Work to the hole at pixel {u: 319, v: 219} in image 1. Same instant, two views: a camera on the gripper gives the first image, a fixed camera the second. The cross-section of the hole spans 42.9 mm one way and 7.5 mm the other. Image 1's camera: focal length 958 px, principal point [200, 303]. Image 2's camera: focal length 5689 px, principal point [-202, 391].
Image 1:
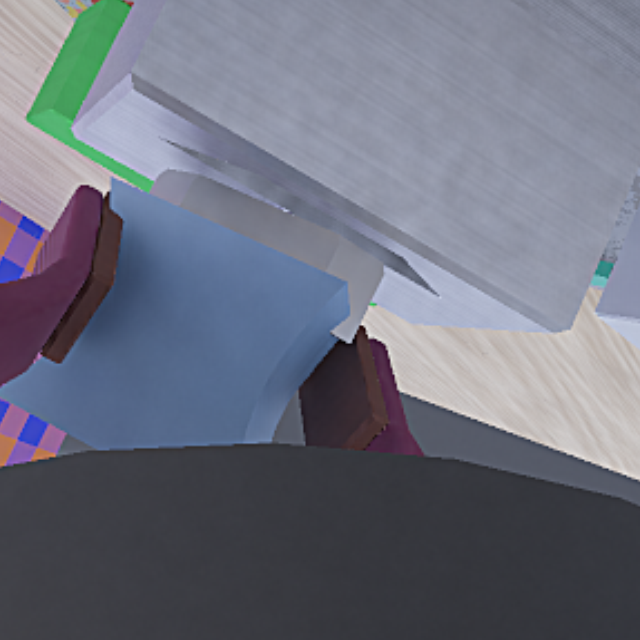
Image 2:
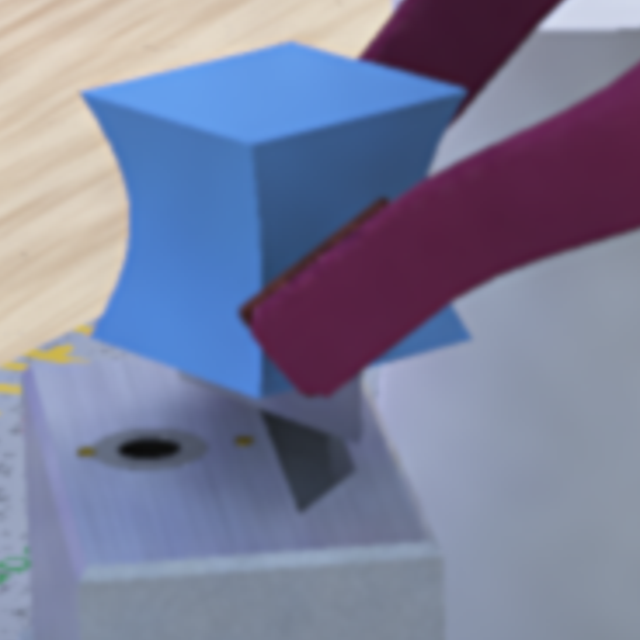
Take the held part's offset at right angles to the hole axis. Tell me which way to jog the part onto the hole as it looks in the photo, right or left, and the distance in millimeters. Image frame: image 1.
Right, 5.9 millimeters
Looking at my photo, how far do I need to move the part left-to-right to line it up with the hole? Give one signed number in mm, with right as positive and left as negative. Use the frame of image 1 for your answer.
+5.9 mm
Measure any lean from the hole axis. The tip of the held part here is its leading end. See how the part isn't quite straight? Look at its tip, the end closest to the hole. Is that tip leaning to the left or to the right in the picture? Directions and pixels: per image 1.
Right
